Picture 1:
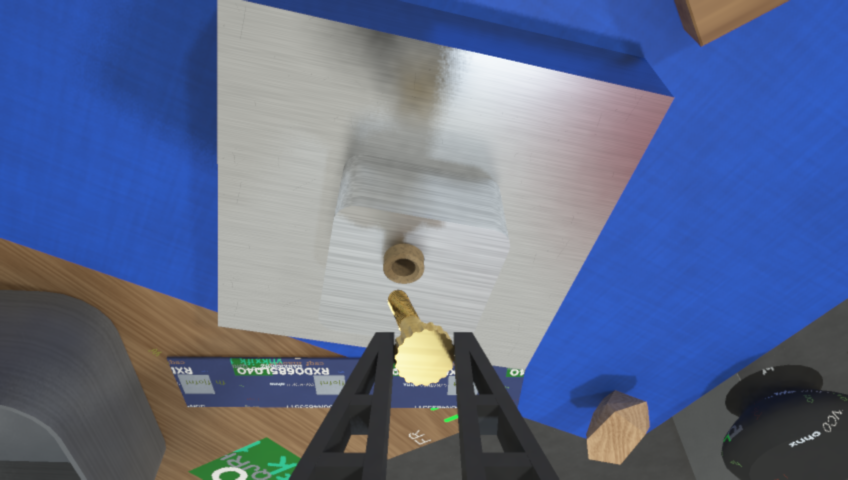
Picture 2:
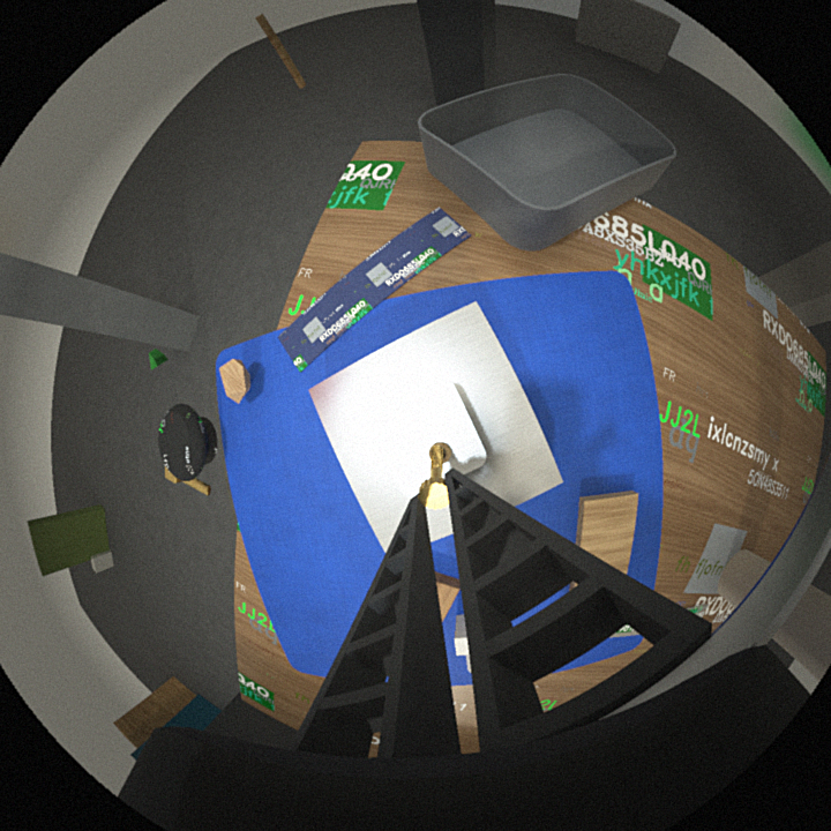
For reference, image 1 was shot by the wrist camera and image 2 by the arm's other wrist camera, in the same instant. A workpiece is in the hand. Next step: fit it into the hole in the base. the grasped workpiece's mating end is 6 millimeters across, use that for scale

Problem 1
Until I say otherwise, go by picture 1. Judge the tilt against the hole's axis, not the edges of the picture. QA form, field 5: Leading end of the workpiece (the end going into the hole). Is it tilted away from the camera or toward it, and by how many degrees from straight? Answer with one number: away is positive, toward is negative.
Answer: 23°
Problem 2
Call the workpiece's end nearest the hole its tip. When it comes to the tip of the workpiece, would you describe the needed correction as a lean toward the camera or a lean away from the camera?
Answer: Toward
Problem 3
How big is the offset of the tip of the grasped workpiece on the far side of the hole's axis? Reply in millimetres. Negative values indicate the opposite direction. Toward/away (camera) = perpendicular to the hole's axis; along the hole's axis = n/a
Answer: +2.8
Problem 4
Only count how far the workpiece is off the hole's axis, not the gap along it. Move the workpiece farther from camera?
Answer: No
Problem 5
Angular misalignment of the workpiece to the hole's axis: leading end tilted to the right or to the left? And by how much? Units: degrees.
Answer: left, 12 degrees
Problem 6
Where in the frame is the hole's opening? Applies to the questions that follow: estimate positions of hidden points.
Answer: (403, 270)
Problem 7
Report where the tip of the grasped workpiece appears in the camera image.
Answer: (397, 298)
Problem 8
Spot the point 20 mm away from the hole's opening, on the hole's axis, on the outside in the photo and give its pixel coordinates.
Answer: (401, 320)
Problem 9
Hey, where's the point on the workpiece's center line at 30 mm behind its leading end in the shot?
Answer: (420, 346)
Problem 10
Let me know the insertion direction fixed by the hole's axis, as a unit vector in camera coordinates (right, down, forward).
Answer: [0.00, -0.64, 0.77]
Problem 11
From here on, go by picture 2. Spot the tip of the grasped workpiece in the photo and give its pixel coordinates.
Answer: (437, 449)
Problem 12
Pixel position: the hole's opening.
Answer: (439, 453)
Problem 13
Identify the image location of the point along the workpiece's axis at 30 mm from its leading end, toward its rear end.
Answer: (435, 487)
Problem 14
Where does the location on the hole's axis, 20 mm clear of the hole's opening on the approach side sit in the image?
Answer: (436, 459)
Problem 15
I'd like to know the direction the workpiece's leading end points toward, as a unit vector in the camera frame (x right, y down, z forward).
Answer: [0.08, -0.44, 0.90]
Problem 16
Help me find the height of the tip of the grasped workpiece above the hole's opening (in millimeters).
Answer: 9.3 mm
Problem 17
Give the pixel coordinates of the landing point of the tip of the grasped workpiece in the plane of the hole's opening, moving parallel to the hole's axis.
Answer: (438, 447)
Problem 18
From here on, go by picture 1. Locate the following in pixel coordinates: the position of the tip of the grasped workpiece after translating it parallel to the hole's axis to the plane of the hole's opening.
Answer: (398, 276)
